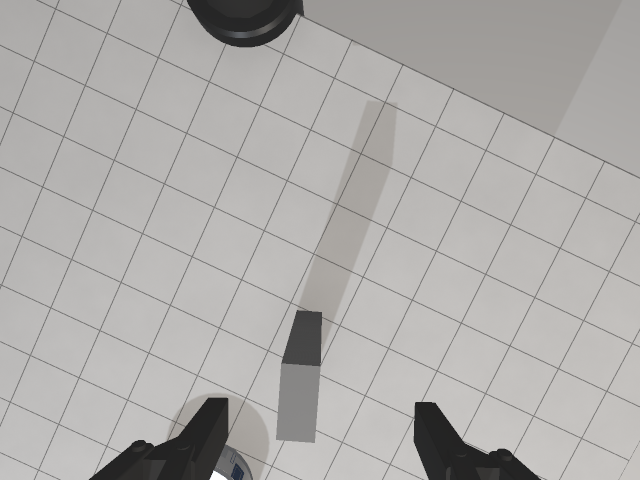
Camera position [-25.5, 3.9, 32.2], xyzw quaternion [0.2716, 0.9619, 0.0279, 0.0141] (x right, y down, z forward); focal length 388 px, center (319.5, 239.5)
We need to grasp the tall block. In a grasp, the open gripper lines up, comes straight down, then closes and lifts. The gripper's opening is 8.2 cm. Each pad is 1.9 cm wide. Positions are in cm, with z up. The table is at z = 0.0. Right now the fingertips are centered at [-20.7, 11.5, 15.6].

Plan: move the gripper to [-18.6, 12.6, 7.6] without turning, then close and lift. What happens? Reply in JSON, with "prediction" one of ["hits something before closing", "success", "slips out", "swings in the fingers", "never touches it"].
{"prediction": "success"}
